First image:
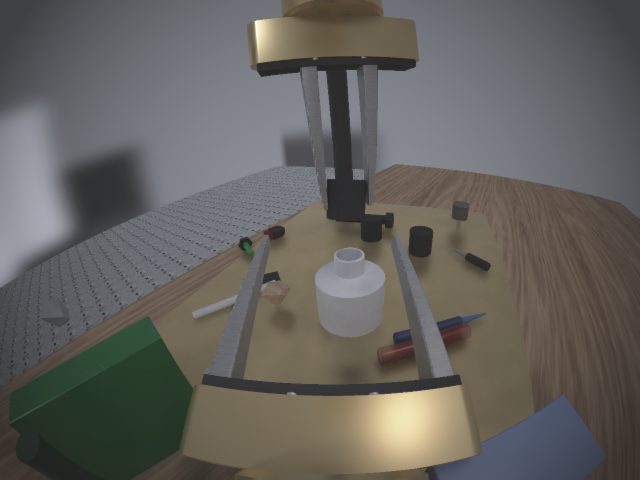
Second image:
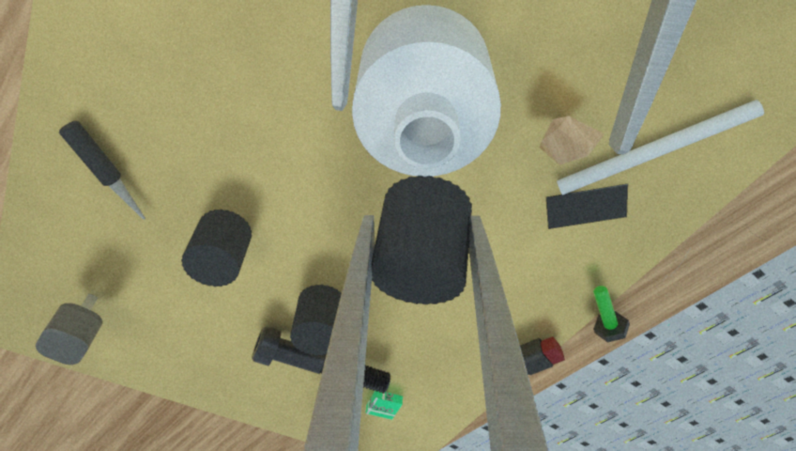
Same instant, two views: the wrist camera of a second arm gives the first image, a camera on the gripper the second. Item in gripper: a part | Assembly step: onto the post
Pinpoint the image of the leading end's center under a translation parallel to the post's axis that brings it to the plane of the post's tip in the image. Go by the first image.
[346, 249]
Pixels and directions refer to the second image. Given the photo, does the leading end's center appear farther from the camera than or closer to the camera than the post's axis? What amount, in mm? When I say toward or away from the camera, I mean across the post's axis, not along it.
Farther, 9.6 mm
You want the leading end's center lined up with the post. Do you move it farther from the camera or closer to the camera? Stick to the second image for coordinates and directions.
Closer
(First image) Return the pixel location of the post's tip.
[349, 254]
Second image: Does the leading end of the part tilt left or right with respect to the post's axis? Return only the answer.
Right
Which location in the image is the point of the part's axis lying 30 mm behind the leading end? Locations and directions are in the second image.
[417, 276]
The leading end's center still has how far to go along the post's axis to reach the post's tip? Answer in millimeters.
28.3 mm
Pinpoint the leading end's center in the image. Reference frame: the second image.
[427, 205]
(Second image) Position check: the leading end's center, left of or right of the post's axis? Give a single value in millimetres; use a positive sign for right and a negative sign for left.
-0.5
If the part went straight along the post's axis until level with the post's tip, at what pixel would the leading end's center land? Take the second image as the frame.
[426, 162]
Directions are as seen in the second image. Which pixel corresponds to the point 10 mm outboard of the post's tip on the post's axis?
[427, 155]
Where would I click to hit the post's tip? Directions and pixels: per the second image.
[427, 141]
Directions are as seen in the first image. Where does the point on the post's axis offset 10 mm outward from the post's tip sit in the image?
[348, 243]
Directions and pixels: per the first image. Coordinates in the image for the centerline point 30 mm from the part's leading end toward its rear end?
[346, 181]
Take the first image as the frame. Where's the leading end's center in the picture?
[345, 218]
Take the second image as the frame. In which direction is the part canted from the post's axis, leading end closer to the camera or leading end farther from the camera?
Closer
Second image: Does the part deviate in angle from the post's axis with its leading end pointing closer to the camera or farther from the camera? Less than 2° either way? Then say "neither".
Closer
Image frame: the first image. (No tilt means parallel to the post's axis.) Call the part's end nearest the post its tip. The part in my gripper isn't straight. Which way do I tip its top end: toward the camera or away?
Toward the camera.
